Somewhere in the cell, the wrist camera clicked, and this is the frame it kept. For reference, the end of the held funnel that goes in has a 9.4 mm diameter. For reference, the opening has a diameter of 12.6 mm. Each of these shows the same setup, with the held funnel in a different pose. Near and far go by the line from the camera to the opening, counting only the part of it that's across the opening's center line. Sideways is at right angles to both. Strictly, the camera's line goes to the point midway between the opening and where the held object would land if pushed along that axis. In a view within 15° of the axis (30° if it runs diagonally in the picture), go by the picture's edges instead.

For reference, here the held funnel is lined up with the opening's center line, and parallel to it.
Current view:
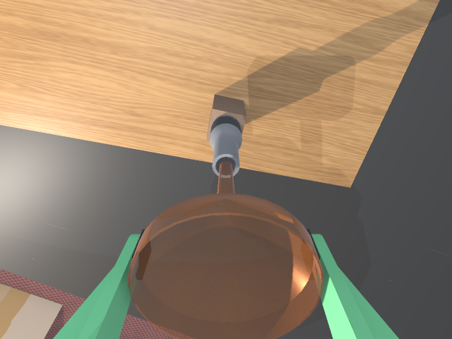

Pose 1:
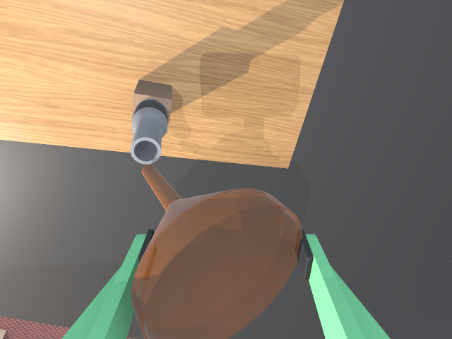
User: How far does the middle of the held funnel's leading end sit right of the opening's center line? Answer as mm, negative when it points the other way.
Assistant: 2.5
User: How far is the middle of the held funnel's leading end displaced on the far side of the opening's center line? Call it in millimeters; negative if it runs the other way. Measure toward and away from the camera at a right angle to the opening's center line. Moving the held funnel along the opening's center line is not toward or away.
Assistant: 10.9
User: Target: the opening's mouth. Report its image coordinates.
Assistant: [145, 151]

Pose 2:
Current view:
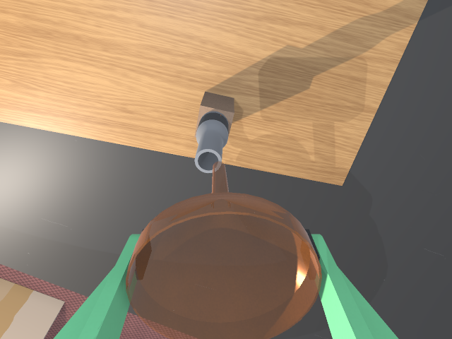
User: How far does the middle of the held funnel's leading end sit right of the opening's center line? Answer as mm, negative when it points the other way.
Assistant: 7.0
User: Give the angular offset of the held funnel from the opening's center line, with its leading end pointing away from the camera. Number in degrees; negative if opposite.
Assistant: 1
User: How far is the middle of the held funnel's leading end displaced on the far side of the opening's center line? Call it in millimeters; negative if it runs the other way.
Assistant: 1.3
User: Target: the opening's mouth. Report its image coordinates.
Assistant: [208, 161]

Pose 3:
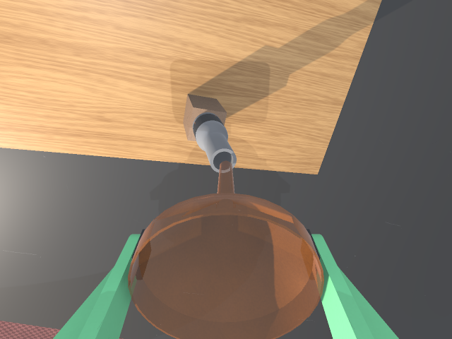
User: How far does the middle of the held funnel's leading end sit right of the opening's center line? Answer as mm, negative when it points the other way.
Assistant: 0.0
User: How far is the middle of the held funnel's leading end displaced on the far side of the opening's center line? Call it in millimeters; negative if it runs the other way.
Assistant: 2.1
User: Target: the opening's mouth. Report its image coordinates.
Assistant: [223, 161]

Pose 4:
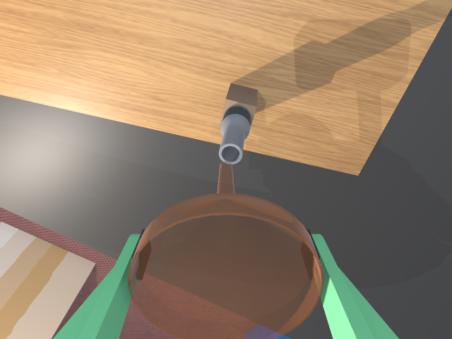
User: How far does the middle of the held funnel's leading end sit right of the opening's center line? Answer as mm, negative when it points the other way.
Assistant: -1.4
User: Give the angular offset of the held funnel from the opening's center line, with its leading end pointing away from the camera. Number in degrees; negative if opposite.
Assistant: 6
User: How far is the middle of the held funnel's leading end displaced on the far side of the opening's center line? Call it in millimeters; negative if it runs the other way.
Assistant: -6.5
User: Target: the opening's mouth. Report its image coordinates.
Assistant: [230, 154]

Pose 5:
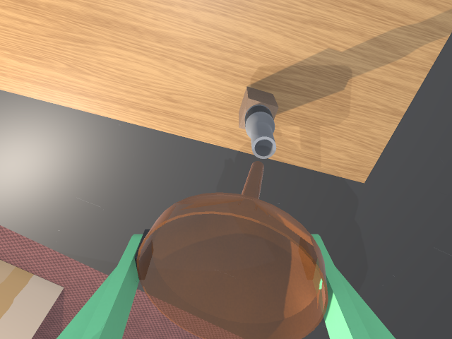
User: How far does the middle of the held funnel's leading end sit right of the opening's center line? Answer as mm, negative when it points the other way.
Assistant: -5.7
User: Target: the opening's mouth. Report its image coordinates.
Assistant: [264, 147]

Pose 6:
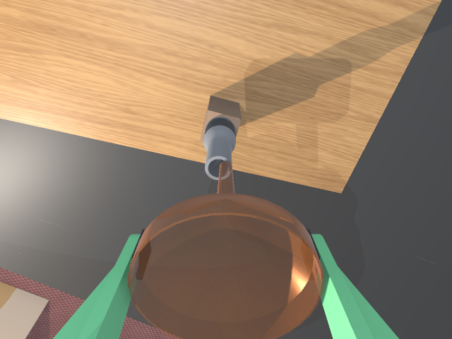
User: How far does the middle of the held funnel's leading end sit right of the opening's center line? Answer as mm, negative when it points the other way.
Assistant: 4.5
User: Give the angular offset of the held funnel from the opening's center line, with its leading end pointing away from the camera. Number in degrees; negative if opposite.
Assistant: 0
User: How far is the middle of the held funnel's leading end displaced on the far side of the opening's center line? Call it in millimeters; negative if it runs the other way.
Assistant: -1.6
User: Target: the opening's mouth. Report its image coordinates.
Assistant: [218, 168]

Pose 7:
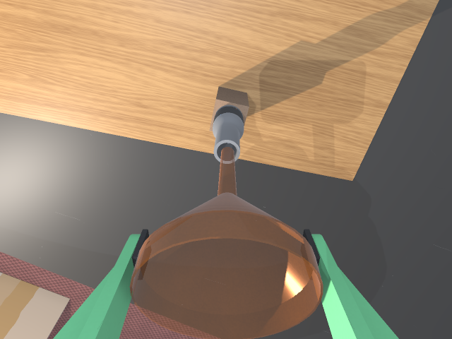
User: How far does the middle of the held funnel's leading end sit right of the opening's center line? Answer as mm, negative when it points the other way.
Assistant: 0.5
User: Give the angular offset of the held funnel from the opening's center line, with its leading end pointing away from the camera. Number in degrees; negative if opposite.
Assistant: -9
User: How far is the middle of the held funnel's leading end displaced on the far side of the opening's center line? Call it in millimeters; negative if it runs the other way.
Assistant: -4.8
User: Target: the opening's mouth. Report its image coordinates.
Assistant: [226, 152]
